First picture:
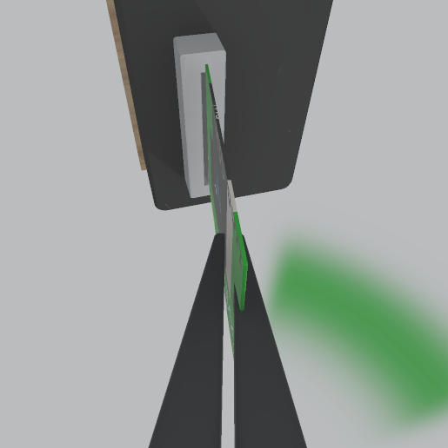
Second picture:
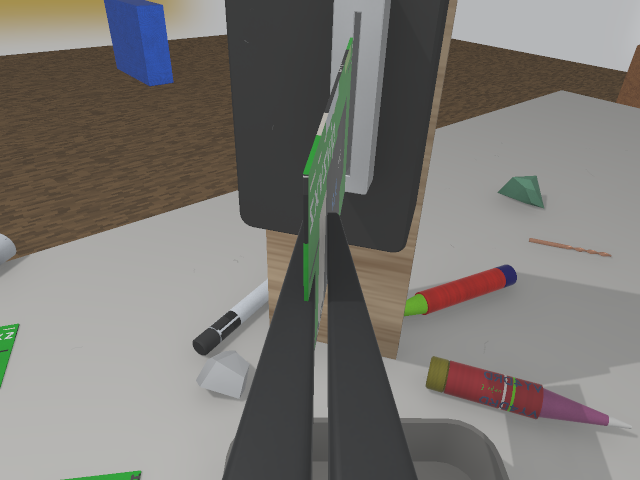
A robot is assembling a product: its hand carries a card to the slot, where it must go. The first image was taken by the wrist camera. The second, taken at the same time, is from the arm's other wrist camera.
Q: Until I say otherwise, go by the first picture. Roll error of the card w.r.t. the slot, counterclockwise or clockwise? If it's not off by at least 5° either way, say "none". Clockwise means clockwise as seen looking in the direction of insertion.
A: none

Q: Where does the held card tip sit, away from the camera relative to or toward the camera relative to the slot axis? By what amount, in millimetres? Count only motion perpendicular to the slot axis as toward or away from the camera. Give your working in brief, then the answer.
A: The first picture: tip at [208, 134], slot at [205, 137]
The second picture: tip at [347, 121], slot at [351, 101]
Let g be the gap along the axis, d the offset away from the first picture's camera, and s the offset to the right in the first picture
s ≈ 1.6 mm
In the first picture it looks -0.8 mm out along the axis: 0.64 g + 0.77 d - 0.01 s = -0.8
In the second picture it looks 6.0 mm out along the axis: 0.34 g - 0.59 d + 0.74 s = 6.0
Solving: g = 5.1 mm, d = -5.2 mm
So: Toward, 5.2 mm

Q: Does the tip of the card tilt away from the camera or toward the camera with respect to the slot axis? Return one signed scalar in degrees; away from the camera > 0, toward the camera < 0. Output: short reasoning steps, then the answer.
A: If it were straight, the card would be seen about 40° from end-on
It's seen about 34° from end-on
Its back end leans 40 - 34 = 6° toward the camera, so its tip points away from the camera
So: 6

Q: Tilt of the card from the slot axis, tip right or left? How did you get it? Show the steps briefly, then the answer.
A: Tip at [208, 134]
50 mm back along its center line: [223, 226]
If it were straight, that would be at [245, 231]
The difference has a component of 18.8 px left
At about 3.18 px/mm, that's 18.8 / 3.18 = 5.9 mm
Its back end leans asin(5.9 / 50) = 7° that way, so its tip points right
So: Right
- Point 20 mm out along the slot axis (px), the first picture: [217, 170]
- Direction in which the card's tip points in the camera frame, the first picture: [-0.12, -0.77, 0.62]
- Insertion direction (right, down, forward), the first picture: [-0.27, -0.80, 0.54]
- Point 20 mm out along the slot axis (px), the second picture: [337, 119]
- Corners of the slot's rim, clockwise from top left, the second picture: [354, 13], [361, 14], [349, 174], [344, 174]
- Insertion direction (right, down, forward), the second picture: [0.28, -0.51, 0.81]
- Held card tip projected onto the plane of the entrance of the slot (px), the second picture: [350, 117]
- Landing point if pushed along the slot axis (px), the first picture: [205, 126]
